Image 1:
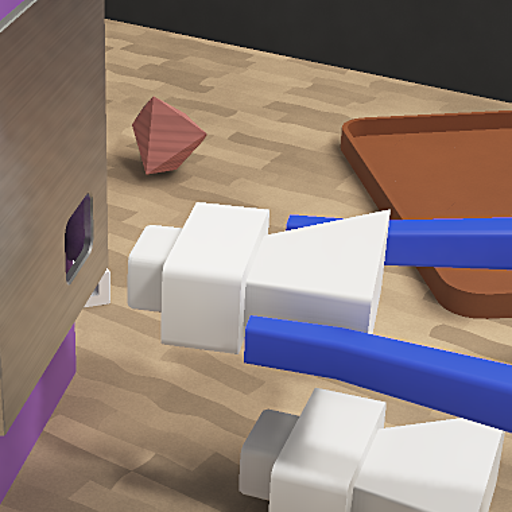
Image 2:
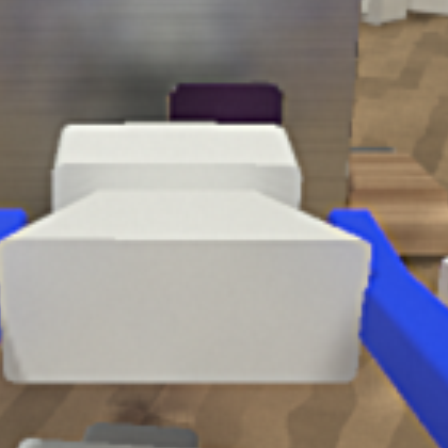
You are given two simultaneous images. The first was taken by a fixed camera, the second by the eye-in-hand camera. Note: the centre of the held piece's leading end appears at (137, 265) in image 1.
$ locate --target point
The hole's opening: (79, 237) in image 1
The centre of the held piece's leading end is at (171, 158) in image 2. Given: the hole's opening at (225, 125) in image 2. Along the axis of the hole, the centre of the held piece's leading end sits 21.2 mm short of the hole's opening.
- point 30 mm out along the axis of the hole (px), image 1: (178, 248)
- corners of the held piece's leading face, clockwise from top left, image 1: (147, 223), (146, 273), (127, 309), (127, 257)
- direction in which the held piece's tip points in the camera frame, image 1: [-0.96, -0.13, 0.25]
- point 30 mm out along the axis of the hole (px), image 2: (234, 173)
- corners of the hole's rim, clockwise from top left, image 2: (168, 85), (284, 84), (280, 163), (168, 164)
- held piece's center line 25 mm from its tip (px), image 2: (175, 205)
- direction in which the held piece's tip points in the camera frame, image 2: [-0.01, -0.46, 0.89]
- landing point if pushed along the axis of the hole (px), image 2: (170, 126)
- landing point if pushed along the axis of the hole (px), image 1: (66, 257)

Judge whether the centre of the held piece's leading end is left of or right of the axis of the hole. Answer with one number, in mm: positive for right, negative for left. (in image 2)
-12.9

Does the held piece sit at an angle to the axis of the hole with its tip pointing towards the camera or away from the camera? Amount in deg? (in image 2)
1° towards

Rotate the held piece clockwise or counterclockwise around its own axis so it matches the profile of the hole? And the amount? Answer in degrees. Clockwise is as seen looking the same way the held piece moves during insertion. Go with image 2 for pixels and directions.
1° counterclockwise

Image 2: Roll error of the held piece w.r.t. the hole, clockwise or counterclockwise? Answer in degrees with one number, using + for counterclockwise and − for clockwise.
-1

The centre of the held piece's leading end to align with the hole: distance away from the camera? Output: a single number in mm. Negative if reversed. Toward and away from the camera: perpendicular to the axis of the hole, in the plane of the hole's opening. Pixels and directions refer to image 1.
11.4

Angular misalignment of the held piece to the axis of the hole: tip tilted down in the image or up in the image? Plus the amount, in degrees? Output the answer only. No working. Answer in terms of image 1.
0°

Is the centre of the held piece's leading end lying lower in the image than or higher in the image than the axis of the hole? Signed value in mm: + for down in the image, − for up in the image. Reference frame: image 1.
6.1

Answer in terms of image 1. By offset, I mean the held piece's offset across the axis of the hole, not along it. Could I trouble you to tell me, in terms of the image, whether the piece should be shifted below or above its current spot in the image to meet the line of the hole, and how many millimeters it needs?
Above, 6.1 mm
